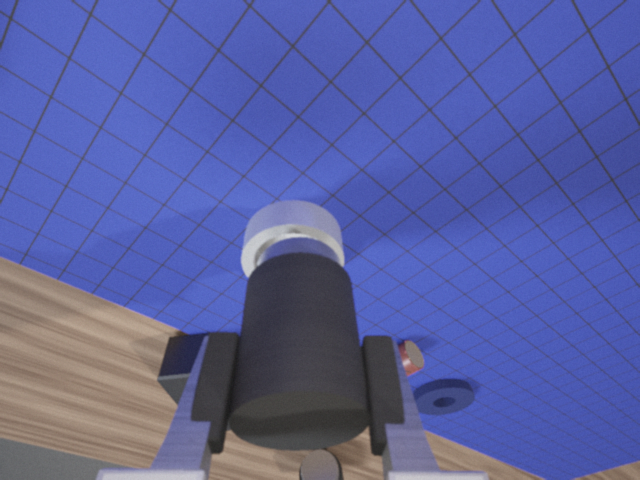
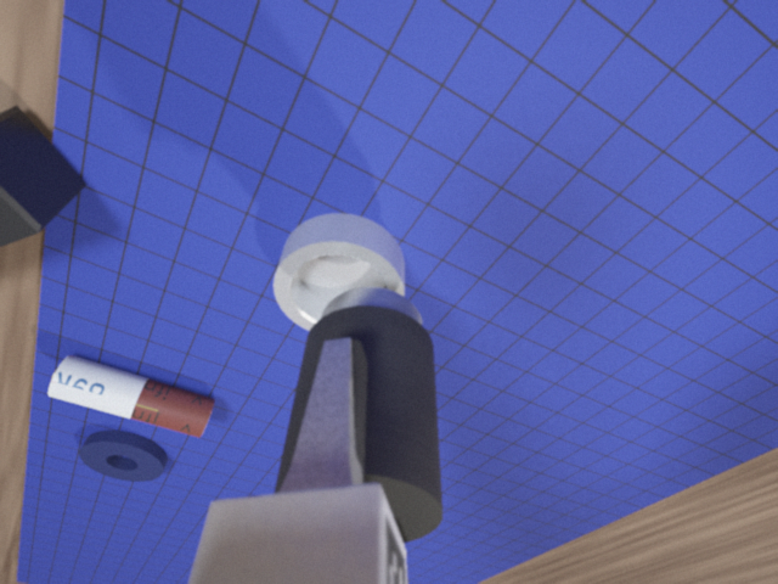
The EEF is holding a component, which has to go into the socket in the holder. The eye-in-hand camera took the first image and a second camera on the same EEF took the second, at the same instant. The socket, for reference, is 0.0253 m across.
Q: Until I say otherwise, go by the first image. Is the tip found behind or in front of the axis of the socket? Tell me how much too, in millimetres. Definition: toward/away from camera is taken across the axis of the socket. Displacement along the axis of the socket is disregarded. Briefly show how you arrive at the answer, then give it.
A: The first image: tip at (299, 266), socket at (293, 263)
The second image: tip at (371, 322), socket at (339, 294)
Let g be the gap along the axis, d the offset away from the first image's camera, and s the offset to the right in the first image
s ≈ 2.0 mm
In the first image it looks 0.8 mm out along the axis: 0.72 g + 0.7 d - 0.01 s = 0.8
In the second image it looks 8.9 mm across the axis (right is positive): -0.93 d + 0.37 s = 8.9
Solving: g = 9.7 mm, d = -8.8 mm
=> In front, 8.8 mm
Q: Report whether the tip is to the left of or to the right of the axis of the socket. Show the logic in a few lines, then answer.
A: Tip at (299, 266), socket at (293, 263)
Gap along the axis ≈ 9.7 mm
Pushed straight in, it lands at (299, 243)
Its miss has a component of 6.1 px to the right
Scale that way ≈ 3.09 px/mm
Offset = 6.1 / 3.09 = 2.0 mm
=> Right
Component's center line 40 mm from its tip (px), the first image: (300, 396)
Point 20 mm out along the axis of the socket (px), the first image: (292, 312)
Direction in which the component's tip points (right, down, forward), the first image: [-0.04, -0.67, 0.74]
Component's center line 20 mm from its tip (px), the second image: (366, 390)
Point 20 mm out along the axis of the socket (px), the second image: (329, 353)
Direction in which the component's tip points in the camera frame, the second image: [0.03, -0.67, 0.74]
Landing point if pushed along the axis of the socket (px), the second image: (373, 295)
